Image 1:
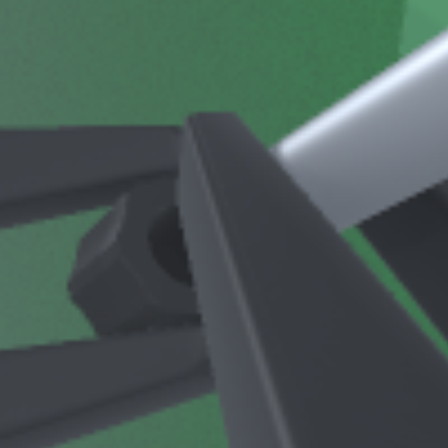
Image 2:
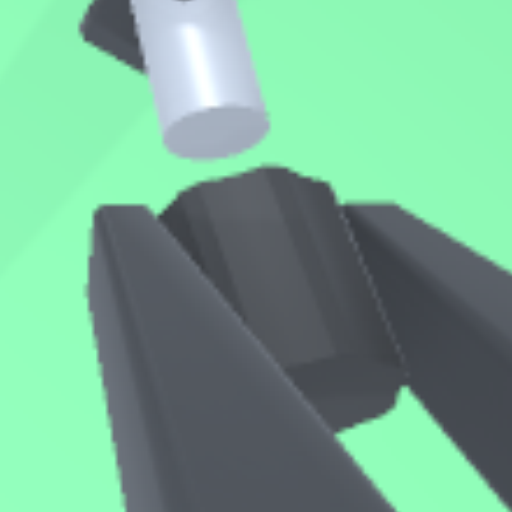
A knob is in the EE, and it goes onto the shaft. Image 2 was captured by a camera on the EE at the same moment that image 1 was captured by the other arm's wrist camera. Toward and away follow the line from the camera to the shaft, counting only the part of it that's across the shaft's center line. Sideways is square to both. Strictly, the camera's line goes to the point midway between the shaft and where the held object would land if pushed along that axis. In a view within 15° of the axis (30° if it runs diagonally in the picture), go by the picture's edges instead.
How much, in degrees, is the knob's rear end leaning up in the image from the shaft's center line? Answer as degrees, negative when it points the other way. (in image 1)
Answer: -2.9

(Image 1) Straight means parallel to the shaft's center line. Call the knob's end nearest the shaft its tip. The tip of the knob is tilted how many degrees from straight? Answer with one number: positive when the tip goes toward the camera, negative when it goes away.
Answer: -4.3°

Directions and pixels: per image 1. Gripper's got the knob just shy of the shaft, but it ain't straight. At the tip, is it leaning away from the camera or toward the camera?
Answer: Away

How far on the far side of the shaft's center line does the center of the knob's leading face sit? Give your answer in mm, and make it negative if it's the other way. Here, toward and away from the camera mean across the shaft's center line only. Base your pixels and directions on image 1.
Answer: -0.6

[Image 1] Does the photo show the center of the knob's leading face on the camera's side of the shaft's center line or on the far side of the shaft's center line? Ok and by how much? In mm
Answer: 0.6 mm to the camera's side
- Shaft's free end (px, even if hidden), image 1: (235, 229)
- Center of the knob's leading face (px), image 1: (194, 242)
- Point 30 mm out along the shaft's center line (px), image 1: (144, 283)
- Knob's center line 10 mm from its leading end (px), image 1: (161, 268)
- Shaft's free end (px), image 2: (216, 133)
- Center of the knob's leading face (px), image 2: (236, 216)
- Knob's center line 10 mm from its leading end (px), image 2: (275, 321)
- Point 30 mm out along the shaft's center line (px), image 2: (298, 457)
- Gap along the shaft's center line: 8.9 mm
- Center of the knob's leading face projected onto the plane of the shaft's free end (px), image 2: (214, 127)
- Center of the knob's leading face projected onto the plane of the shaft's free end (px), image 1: (224, 224)

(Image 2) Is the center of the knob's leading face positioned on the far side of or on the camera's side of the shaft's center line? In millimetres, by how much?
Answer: 1.1 mm to the camera's side

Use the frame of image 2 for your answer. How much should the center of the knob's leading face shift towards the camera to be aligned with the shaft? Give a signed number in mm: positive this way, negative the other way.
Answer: -1.1
